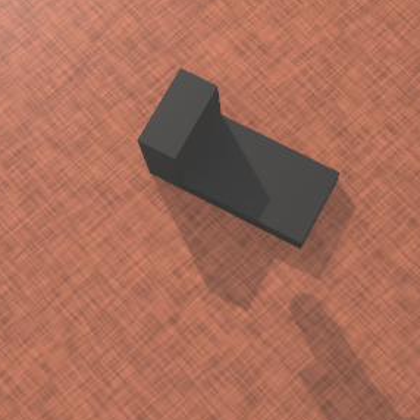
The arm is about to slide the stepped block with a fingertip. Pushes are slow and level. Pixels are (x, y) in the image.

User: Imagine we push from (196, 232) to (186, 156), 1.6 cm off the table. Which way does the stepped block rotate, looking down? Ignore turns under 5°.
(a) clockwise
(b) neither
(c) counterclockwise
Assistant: a

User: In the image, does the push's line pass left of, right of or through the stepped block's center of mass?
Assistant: Left of it

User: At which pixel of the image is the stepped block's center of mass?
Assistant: (219, 154)

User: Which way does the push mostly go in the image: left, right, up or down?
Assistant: up
